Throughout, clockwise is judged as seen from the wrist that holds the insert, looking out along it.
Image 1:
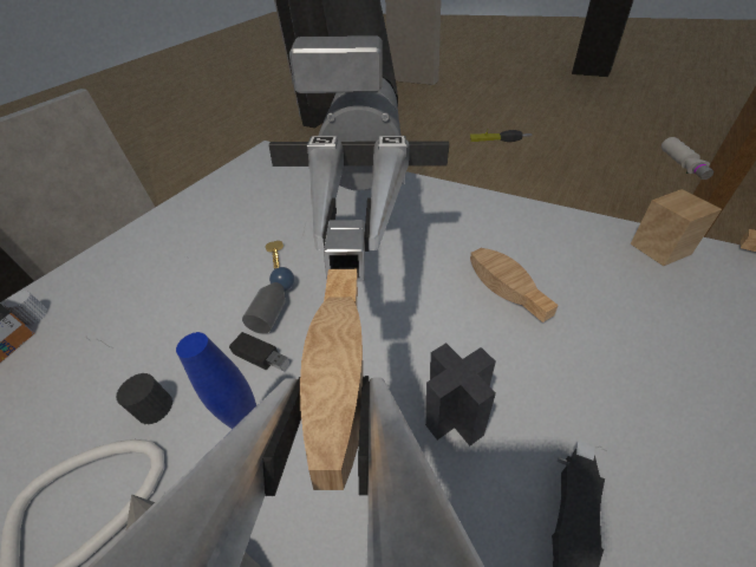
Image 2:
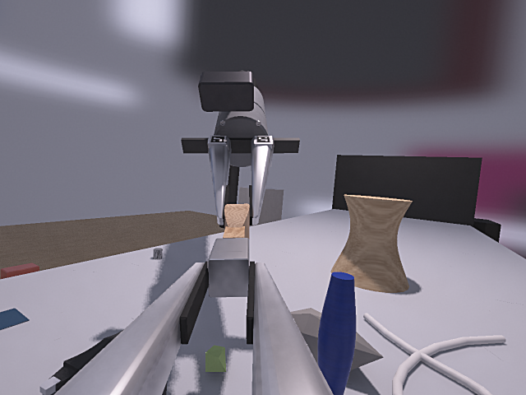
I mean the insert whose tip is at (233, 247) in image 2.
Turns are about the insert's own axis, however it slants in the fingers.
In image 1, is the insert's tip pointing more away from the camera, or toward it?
away
